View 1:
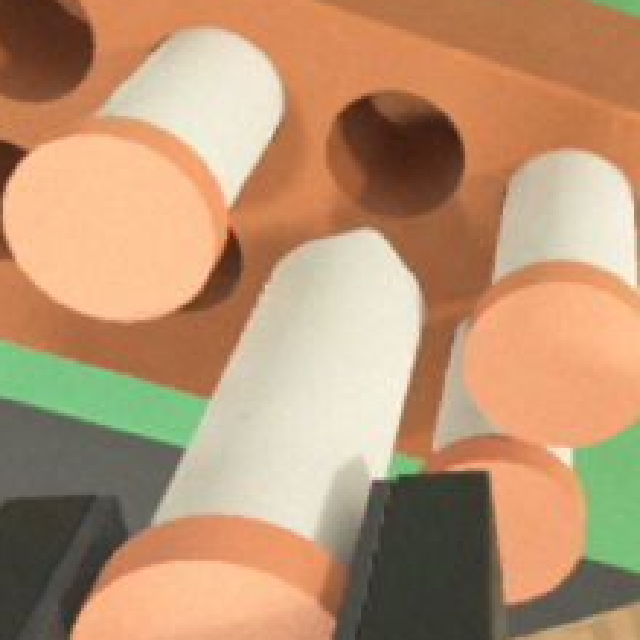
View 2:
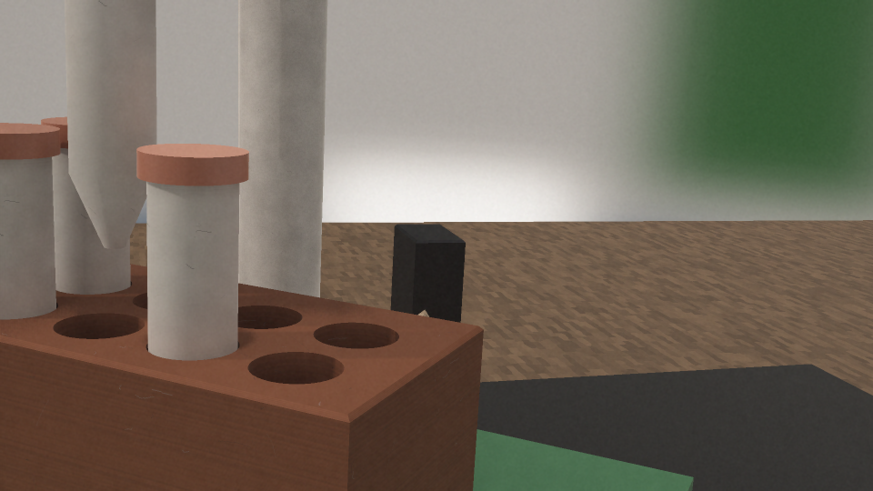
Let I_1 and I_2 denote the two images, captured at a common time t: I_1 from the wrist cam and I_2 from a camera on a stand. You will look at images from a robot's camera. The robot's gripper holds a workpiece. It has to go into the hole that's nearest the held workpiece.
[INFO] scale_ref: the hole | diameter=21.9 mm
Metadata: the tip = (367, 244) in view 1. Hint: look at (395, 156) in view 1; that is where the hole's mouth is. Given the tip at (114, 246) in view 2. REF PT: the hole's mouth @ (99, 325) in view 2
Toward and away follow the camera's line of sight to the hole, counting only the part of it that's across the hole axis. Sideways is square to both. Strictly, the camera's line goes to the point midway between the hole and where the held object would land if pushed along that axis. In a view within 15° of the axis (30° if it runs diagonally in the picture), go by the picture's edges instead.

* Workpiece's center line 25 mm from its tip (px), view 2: (113, 148)
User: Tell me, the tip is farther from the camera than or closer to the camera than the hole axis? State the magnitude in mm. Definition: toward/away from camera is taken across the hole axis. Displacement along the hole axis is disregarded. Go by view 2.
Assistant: 4.9 mm farther
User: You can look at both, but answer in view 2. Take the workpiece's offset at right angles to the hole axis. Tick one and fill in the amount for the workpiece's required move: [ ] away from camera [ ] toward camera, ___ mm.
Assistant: Toward camera, 4.9 mm
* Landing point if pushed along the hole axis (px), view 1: (386, 191)
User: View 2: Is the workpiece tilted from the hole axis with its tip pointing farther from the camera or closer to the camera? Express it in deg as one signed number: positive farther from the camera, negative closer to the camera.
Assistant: 0
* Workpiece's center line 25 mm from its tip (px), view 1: (336, 331)
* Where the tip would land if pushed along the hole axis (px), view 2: (115, 319)
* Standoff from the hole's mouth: 19.2 mm
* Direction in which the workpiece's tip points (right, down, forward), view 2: [-0.05, 0.98, 0.21]
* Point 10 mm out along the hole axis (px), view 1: (386, 181)
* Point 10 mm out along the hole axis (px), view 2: (98, 287)
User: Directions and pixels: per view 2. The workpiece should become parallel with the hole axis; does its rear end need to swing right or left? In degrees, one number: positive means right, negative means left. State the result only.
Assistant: 0
